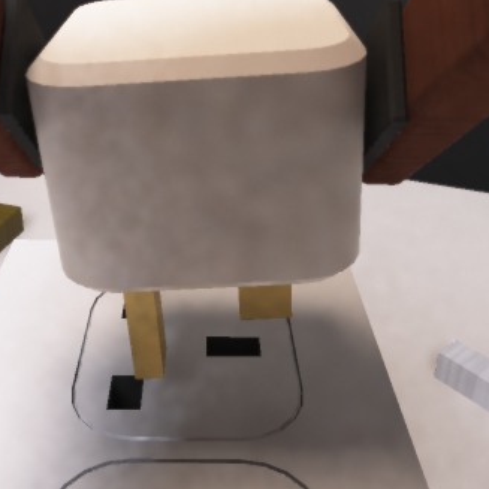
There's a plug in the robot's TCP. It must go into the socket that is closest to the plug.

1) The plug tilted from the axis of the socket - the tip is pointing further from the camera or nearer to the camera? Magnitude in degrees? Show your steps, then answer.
If it were straight, the plug would be seen about 53° from end-on
It's seen about 53° from end-on
Its back end leans 53 - 53 = 0°
=> 0 deg
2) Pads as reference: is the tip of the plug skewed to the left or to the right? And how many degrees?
right, 5 deg
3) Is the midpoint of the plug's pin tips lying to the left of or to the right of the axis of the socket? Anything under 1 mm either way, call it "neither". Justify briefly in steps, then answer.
Tip at [217, 315], socket at [188, 346]
Gap along the axis ≈ 9.4 mm
Pushed straight in, it lands at [215, 362]
Its miss has a component of 27.6 px to the right
Scale that way ≈ 6.04 px/mm
Offset = 27.6 / 6.04 = 4.6 mm
=> right
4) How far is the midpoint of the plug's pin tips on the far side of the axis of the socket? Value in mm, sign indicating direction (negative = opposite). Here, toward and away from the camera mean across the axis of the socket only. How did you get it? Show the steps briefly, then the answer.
Tip at [217, 315], socket at [188, 346]
Gap along the axis ≈ 9.4 mm
Pushed straight in, it lands at [215, 362]
Its miss has a component of 15.6 px nearer to the camera
Scale that way ≈ 4.0 px/mm
Offset = 15.6 / 4.0 = 3.9 mm
=> -3.9
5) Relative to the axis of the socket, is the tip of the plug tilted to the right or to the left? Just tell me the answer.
right
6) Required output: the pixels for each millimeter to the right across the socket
5.9
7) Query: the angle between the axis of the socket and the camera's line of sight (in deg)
51 deg
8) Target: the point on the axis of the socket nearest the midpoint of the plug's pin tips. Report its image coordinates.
[189, 300]
